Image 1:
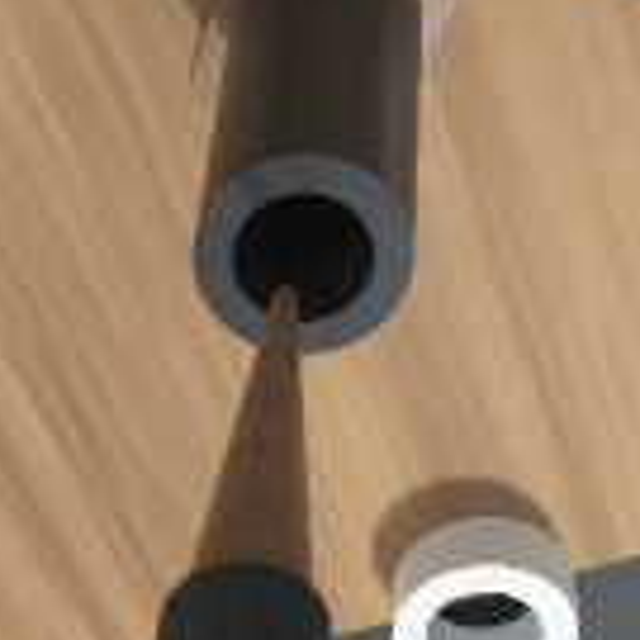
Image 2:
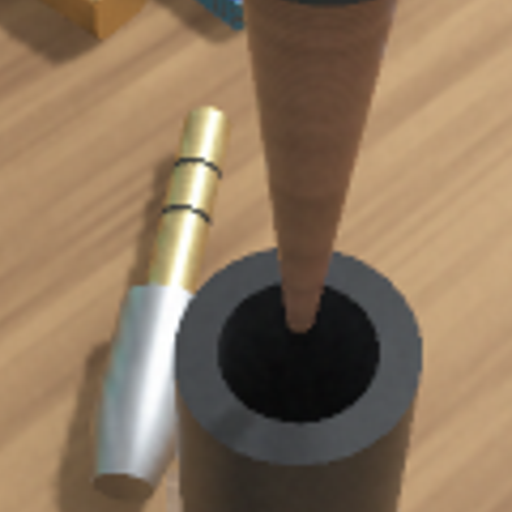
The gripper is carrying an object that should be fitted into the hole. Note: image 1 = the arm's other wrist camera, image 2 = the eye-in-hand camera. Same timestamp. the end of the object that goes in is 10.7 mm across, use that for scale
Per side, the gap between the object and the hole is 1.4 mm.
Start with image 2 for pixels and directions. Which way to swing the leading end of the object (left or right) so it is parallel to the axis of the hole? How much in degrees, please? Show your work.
Leading end at (300, 319)
30 mm back along its center line: (314, 85)
If it were straight, that would be at (314, 83)
The difference has a component of 0.1 px left
At about 15.32 px/mm, that's 0.1 / 15.32 = 0.0 mm
Its rear end leans asin(0.0 / 30) = 0° that way
Answer: 0°
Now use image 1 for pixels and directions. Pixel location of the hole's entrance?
(302, 259)
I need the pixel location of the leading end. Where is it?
(285, 296)
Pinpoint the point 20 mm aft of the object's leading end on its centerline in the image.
(269, 427)
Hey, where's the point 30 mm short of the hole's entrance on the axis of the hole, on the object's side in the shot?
(282, 454)
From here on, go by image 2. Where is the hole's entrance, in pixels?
(299, 350)
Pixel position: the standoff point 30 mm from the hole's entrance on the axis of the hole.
(311, 133)
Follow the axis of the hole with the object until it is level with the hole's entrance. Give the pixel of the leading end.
(297, 364)
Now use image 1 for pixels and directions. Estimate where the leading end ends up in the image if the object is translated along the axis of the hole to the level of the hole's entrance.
(289, 253)
